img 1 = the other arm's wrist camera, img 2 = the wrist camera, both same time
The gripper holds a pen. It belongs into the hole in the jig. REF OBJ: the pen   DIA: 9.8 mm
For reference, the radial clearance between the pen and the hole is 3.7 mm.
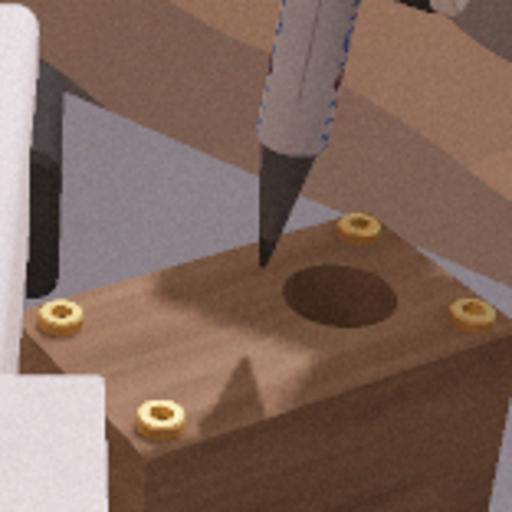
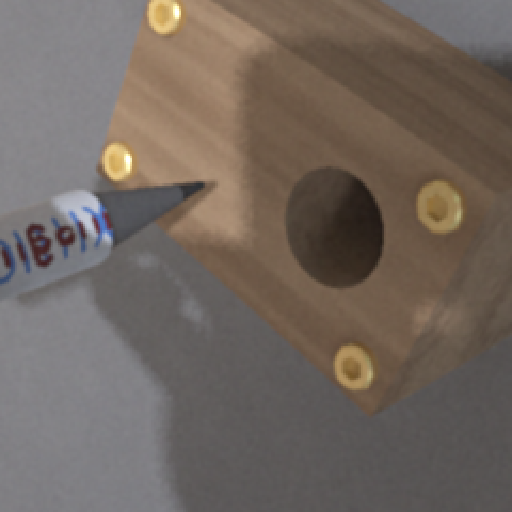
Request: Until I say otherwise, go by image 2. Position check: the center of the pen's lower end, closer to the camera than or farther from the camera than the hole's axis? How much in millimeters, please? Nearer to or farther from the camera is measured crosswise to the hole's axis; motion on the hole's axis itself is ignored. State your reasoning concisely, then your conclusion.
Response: Image 2: leading end at [202, 184], hole at [332, 228]
Image 1: leading end at [262, 266], hole at [339, 295]
Let g be the gap along the axis, d the offset away from image 2's camera, and s the offset downward in image 2
s ≈ -10.2 mm
In image 2 it looks 16.0 mm out along the axis: 0.6 g + 0.8 d + 0.05 s = 16.0
In image 1 it looks 2.7 mm out along the axis: 0.84 g - 0.54 d - 0.04 s = 2.7
Solving: g = 10.8 mm, d = 12.5 mm
Answer: farther, 12.5 mm
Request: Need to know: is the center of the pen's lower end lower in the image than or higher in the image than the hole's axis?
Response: higher
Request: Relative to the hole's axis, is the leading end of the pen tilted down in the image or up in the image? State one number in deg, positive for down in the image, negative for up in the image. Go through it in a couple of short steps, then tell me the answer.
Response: Leading end at [202, 184]
30 mm back along its center line: [36, 245]
If it were straight, that would be at [34, 219]
The difference has a component of 24.9 px down in the image
At about 8.21 px/mm, that's 24.9 / 8.21 = 3.0 mm
Its rear end leans asin(3.0 / 30) = 6° that way, so its leading end points up in the image
Answer: -6
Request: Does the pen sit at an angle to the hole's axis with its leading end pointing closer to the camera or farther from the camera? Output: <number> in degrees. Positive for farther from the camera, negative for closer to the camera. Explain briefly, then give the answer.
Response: Leading end at [202, 184]
30 mm back along its center line: [36, 245]
If it were straight, that would be at [34, 219]
The difference has a component of 6.0 px farther from the camera
At about 4.88 px/mm, that's 6.0 / 4.88 = 1.2 mm
Its rear end leans asin(1.2 / 30) = 2° that way, so its leading end points closer to the camera
Answer: -2
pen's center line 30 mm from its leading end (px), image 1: [302, 84]
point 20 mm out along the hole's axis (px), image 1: [354, 179]
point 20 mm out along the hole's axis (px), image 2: [241, 254]
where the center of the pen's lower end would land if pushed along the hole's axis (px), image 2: [250, 174]
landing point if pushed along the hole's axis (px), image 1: [256, 328]
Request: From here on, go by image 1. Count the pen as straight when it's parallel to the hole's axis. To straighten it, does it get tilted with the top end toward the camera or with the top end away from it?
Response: Top away
